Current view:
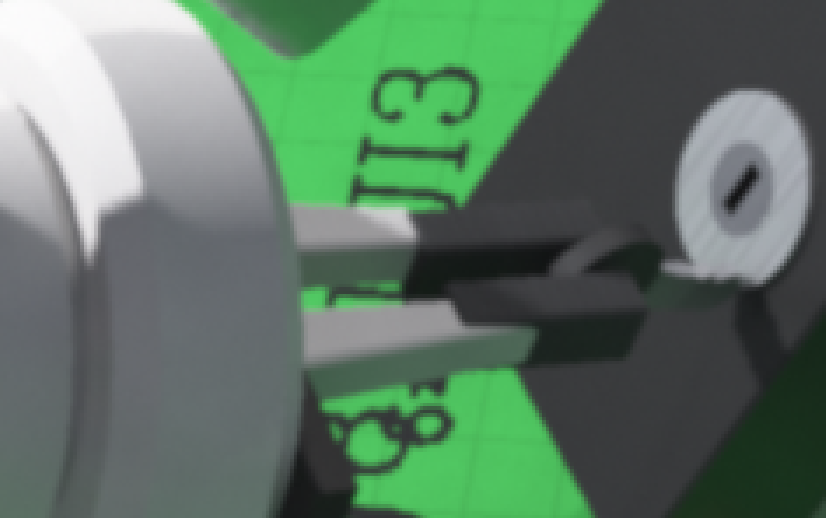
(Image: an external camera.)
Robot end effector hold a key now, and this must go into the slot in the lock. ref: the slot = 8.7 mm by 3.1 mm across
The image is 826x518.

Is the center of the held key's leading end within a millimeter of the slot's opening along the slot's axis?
Yes
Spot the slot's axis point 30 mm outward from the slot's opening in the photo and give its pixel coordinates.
(582, 170)
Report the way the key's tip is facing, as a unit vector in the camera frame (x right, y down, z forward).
[0.53, 0.07, 0.85]
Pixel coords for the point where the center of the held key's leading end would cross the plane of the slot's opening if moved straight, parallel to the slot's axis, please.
(734, 286)
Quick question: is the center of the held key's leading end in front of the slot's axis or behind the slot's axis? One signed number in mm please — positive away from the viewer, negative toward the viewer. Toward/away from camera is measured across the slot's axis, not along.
-0.7
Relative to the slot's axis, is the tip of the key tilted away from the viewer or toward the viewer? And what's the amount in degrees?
Away, 14°
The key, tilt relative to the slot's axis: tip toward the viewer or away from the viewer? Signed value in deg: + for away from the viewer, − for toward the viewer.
14
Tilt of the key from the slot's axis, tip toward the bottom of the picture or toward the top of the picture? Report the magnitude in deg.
Up, 2°
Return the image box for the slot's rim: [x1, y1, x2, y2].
[722, 160, 761, 217]
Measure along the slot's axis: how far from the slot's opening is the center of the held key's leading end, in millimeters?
0.6 mm
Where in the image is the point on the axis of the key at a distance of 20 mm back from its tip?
(650, 282)
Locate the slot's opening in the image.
(741, 189)
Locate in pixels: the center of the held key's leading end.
(731, 285)
